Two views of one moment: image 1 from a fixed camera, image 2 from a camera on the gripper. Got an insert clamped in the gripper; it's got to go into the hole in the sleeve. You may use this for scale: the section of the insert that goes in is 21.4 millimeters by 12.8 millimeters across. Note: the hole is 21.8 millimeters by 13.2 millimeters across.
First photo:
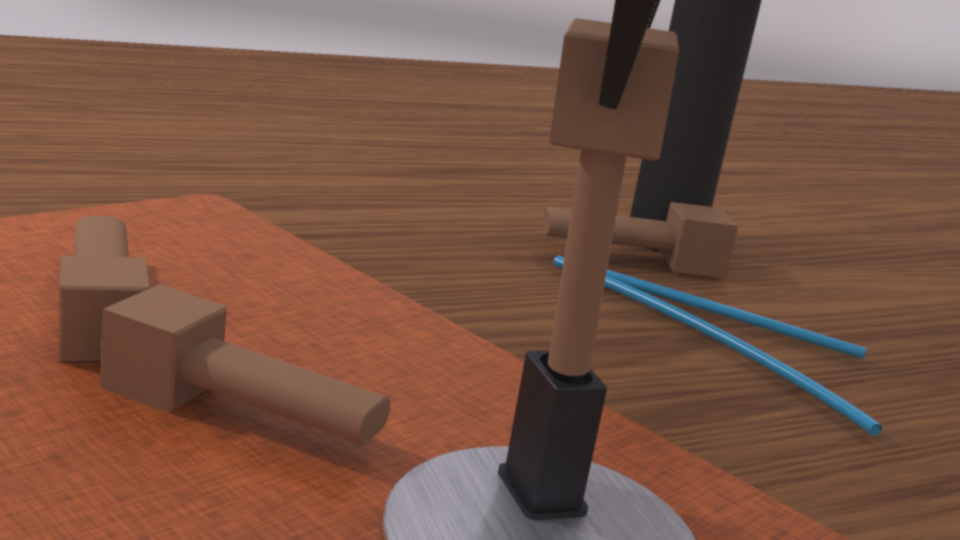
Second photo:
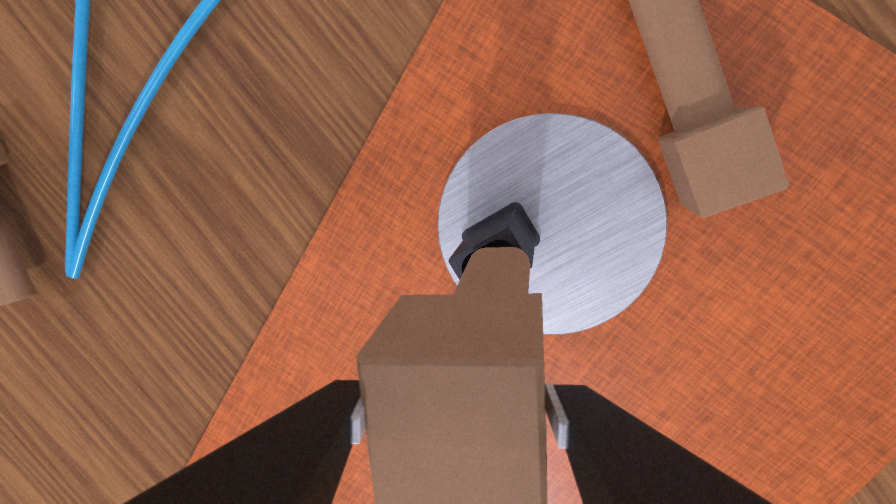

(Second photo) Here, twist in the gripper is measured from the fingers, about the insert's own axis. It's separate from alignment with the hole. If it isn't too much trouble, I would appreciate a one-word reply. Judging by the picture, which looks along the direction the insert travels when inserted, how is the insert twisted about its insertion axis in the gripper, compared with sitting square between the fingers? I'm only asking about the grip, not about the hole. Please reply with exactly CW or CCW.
CCW
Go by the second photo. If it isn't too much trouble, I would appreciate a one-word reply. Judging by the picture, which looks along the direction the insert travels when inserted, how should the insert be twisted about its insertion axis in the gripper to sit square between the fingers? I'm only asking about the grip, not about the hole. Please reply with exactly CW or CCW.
CW
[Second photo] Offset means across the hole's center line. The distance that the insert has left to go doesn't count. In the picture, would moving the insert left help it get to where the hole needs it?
Yes
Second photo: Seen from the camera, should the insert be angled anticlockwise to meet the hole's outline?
Yes
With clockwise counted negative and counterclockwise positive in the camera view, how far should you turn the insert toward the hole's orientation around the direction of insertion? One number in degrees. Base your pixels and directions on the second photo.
+27.9°
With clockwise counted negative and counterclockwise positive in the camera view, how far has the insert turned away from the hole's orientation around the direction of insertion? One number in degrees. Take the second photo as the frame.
-27.9°
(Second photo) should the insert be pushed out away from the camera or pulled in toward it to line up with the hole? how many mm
pushed out away from the camera, 2.2 mm
